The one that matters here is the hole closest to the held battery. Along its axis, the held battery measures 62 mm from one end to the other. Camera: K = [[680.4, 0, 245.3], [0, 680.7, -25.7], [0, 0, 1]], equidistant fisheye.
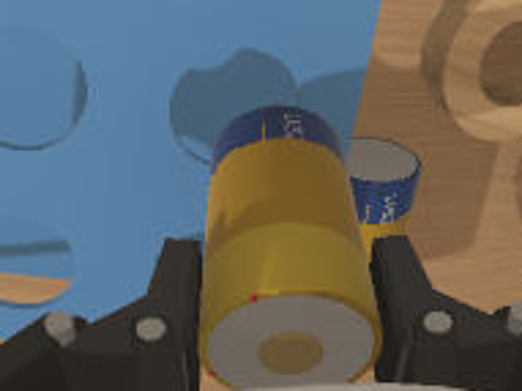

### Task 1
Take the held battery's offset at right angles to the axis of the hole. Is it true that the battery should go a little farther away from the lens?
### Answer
No
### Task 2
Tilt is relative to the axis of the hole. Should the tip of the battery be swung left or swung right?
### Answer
It should be swung left.
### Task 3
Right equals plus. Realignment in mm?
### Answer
-4.9 mm
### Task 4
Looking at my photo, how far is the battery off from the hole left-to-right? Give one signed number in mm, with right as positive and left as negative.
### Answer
+4.9 mm
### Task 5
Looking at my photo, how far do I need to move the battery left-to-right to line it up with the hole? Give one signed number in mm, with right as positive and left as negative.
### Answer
-4.9 mm
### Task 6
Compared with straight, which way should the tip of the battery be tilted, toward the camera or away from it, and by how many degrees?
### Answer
Away from the camera, 1.9°
